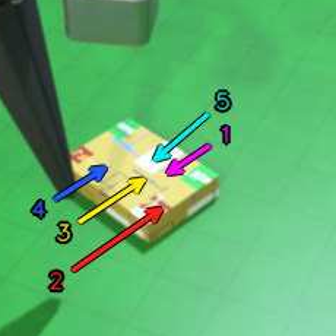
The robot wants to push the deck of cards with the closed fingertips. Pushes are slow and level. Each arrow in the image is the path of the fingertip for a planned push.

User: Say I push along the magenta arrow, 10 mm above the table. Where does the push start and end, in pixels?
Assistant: From (208, 146) to (168, 172)

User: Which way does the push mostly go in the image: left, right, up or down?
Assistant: left

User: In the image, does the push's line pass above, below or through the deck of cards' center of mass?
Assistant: Below it

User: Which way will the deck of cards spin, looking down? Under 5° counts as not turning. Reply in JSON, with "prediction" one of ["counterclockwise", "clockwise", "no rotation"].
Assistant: {"prediction": "clockwise"}
